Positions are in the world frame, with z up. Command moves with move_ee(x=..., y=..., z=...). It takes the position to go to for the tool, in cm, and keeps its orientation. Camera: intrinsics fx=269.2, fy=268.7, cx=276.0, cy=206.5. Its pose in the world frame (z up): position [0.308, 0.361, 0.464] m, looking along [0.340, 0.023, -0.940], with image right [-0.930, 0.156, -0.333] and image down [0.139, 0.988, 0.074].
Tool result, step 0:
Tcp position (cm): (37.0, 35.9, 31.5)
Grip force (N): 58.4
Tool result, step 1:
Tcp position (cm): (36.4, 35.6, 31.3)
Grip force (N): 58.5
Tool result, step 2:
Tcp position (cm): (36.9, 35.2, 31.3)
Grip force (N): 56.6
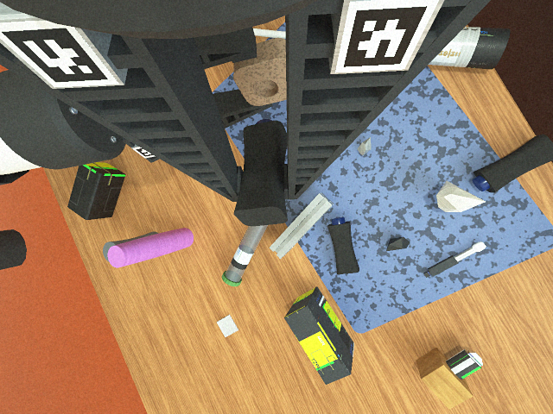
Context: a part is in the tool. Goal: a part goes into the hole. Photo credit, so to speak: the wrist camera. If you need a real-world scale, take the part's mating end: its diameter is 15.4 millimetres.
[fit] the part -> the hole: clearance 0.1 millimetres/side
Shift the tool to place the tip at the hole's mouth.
move_ee(x=36.6, y=32.7, z=31.0)
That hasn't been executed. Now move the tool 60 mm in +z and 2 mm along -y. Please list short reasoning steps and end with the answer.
Now at (36.9, 35.2, 31.3)
Move by (0.0, -0.2, 6.0)
x: 36.9 + 0.0 = 36.9
y: 35.2 - 0.2 = 35.0
z: 31.3 + 6.0 = 37.3
Answer: move_ee(x=36.9, y=35.0, z=37.3)
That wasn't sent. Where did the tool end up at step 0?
(37.0, 35.9, 31.5)
